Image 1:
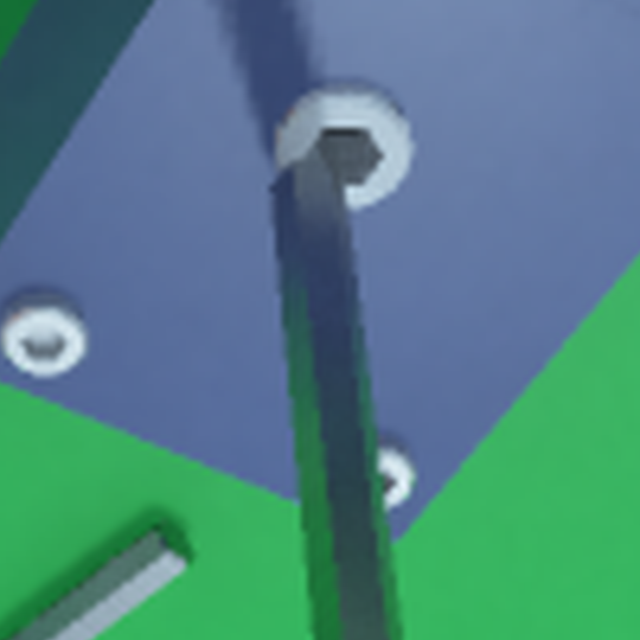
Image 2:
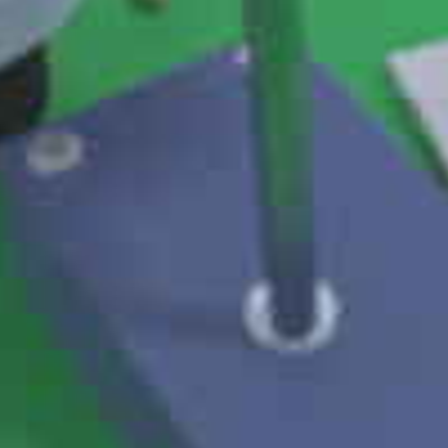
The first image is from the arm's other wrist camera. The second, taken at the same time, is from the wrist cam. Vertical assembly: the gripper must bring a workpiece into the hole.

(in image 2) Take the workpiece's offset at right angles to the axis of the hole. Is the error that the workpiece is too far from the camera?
No
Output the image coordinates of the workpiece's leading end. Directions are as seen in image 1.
(307, 185)
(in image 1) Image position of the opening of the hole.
(344, 156)
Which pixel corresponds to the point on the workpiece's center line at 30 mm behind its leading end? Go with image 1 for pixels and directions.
(343, 511)
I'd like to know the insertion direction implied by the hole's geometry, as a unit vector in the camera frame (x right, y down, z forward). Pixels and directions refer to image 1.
[-0.10, -0.73, 0.68]
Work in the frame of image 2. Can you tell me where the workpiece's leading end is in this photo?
(294, 324)
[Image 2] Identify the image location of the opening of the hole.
(290, 306)
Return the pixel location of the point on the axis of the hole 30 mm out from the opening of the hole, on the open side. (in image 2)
(275, 75)
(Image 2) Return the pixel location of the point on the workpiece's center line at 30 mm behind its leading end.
(277, 91)
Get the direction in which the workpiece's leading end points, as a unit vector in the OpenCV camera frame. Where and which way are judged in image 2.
[0.05, 0.78, 0.63]
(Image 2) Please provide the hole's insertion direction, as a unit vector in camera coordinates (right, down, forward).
[0.04, 0.78, 0.63]
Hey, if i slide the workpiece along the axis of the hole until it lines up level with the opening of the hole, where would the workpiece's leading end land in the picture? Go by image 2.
(294, 329)
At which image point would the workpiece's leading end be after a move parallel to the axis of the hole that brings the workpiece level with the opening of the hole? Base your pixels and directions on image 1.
(306, 178)
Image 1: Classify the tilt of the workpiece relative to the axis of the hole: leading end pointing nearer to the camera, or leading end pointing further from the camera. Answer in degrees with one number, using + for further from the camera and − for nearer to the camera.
0
